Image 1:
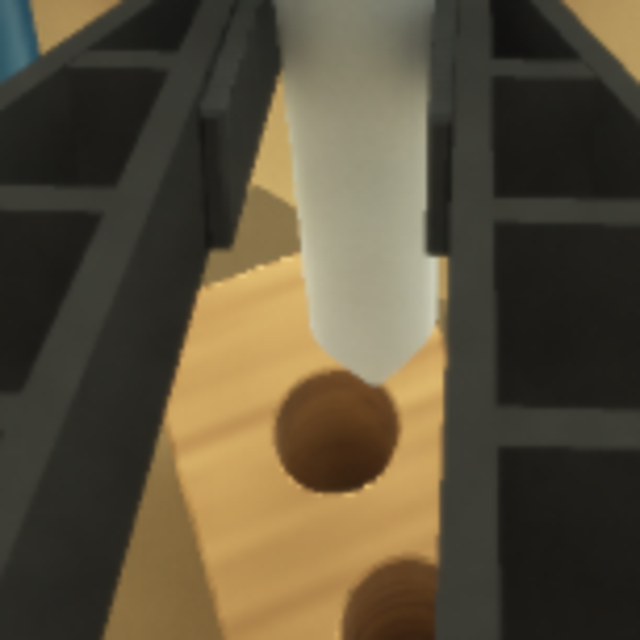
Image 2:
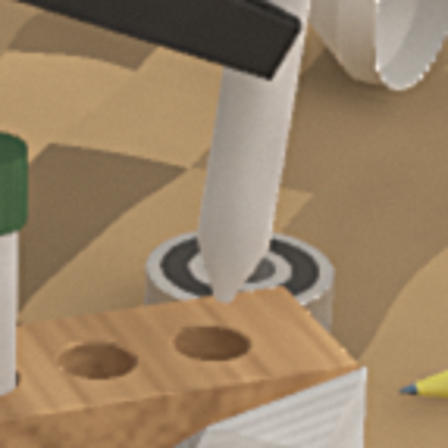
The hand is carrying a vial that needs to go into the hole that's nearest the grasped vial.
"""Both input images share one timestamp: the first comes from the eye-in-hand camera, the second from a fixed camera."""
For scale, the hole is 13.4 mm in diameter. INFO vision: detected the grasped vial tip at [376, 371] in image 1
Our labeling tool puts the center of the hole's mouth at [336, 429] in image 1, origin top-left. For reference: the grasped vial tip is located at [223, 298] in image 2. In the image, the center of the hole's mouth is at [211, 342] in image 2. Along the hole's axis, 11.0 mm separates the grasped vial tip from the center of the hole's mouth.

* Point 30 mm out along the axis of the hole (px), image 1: [318, 298]
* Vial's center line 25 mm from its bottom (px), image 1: [368, 225]
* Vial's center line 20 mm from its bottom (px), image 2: [240, 194]
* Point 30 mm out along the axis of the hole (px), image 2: [218, 187]
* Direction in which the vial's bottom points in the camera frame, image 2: [-0.12, 0.92, 0.37]
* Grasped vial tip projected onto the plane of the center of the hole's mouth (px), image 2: [220, 354]
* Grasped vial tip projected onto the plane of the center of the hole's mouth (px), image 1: [379, 415]

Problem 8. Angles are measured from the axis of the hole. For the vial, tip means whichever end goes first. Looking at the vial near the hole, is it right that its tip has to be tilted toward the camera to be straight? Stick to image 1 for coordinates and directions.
No

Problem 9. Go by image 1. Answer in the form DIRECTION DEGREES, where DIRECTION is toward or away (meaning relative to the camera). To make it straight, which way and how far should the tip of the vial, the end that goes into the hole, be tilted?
away 6

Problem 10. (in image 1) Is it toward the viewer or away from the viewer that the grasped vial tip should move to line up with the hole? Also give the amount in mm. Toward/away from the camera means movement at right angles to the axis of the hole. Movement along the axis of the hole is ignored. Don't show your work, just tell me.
Toward, 0.9 mm

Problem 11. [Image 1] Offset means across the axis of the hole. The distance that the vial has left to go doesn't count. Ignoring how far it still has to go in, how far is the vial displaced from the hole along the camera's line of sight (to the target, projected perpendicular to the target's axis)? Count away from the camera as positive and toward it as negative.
+0.9 mm

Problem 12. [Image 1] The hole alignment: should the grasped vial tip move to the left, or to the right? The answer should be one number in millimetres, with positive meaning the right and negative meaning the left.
-4.8

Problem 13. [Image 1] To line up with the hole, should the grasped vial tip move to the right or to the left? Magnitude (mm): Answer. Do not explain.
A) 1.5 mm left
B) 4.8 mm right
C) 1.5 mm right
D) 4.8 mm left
D

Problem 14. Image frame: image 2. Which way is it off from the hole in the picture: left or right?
Right

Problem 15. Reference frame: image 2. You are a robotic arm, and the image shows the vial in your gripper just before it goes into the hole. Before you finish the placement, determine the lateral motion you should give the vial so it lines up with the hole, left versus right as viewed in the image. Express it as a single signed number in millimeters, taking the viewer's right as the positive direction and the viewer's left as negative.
-1.7 mm

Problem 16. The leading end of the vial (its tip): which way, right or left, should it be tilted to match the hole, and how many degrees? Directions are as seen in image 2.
Right, 6°

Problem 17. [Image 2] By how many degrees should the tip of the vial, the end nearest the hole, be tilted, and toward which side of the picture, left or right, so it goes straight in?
6° to the right
